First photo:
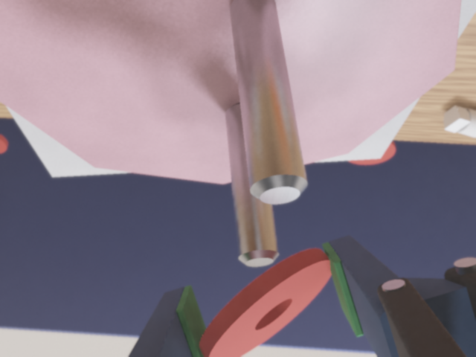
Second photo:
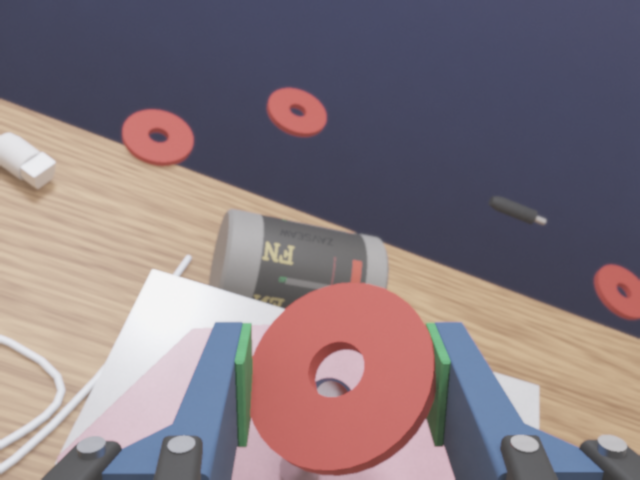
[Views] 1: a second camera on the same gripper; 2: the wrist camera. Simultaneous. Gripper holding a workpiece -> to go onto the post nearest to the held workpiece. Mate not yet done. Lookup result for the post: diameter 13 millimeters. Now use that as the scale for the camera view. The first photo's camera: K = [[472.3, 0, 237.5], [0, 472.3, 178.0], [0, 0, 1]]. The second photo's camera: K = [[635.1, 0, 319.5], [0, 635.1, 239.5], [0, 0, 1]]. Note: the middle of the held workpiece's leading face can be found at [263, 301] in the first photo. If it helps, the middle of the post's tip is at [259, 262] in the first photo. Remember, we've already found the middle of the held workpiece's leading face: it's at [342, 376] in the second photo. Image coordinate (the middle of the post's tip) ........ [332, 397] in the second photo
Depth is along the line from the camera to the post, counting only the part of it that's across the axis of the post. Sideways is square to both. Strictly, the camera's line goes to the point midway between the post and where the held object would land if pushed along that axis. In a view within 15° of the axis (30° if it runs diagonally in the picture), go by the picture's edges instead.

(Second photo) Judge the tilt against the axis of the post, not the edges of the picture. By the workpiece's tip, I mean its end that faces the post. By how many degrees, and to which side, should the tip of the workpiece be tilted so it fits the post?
28° to the left
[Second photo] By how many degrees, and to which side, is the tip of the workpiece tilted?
28° to the right
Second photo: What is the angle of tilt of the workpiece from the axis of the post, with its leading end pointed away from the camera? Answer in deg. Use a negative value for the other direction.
16
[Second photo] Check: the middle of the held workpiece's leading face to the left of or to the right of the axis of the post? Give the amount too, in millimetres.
0.0 mm
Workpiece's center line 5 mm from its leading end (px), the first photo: [273, 314]
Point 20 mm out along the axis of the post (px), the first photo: [266, 326]
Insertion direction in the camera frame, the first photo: [-0.09, -0.89, 0.45]
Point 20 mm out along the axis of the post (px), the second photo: [349, 362]
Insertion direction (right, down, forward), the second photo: [-0.18, 0.60, 0.78]
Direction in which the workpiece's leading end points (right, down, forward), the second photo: [0.36, 0.55, 0.75]
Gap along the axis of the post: 12.5 mm
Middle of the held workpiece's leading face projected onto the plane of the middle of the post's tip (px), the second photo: [332, 397]
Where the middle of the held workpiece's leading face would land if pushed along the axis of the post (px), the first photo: [259, 262]
